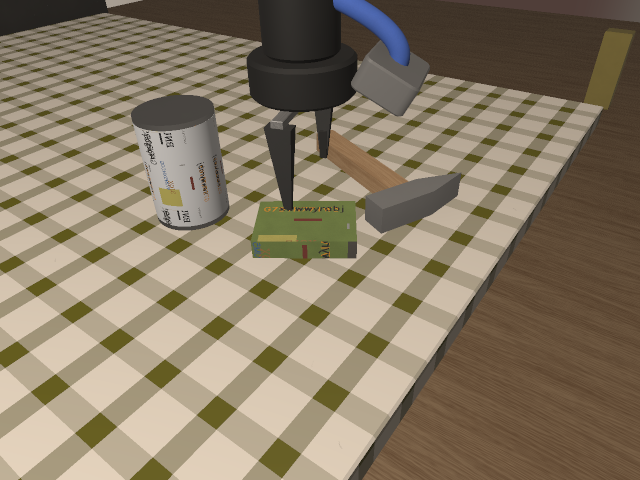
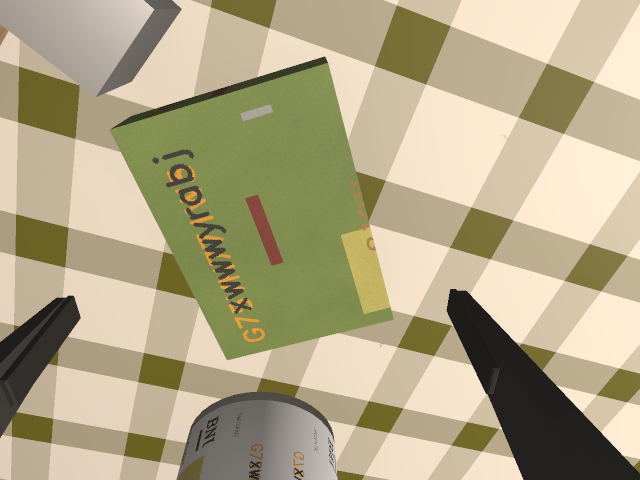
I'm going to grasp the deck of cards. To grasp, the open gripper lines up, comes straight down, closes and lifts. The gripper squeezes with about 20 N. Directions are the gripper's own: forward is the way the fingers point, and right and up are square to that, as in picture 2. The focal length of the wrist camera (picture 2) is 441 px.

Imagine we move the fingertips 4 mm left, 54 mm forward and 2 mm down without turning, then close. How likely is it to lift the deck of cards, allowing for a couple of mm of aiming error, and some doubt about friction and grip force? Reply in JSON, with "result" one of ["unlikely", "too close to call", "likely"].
{"result": "likely"}

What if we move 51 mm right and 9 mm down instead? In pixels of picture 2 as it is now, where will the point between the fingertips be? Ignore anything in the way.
[467, 326]

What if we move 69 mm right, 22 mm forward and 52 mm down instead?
[477, 382]

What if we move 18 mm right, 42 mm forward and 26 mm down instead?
[327, 291]

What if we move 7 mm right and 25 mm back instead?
[290, 377]
